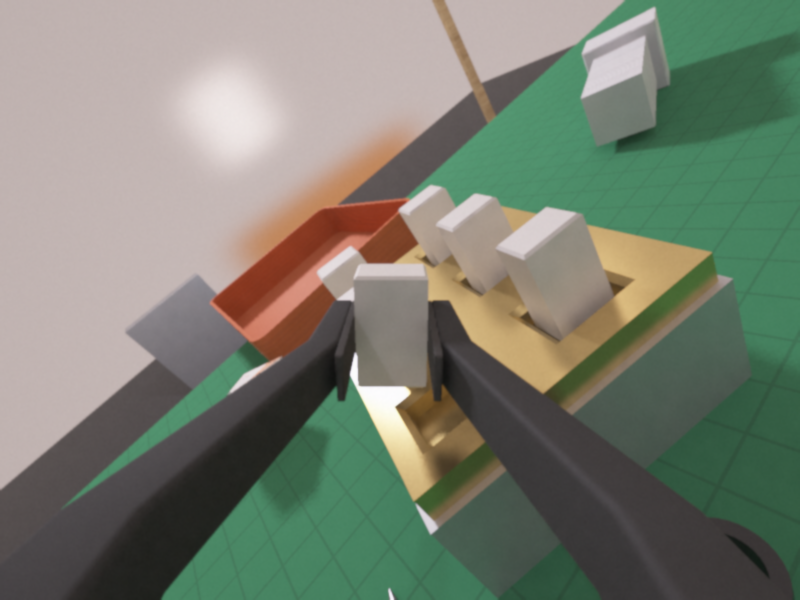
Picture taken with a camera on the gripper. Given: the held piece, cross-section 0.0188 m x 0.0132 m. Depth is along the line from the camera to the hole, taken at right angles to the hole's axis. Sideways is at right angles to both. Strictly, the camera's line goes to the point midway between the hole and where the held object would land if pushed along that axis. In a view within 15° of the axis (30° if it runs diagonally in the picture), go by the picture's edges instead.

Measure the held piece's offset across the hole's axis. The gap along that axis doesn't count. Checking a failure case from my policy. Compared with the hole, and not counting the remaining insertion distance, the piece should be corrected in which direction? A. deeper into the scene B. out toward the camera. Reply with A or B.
B
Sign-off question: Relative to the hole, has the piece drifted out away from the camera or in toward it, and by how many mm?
Out away from the camera, 11.3 mm
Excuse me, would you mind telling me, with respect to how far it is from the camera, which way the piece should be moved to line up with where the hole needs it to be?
Nearer the camera
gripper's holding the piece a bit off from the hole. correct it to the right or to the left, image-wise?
to the right
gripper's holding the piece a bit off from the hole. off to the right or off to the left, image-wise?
to the left
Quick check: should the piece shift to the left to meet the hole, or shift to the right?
It should shift to the right.
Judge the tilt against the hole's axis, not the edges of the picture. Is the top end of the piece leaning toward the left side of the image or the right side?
Right side
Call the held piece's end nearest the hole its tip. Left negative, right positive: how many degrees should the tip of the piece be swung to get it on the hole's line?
33°
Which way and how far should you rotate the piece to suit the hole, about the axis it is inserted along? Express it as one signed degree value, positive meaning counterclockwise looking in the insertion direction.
+20°
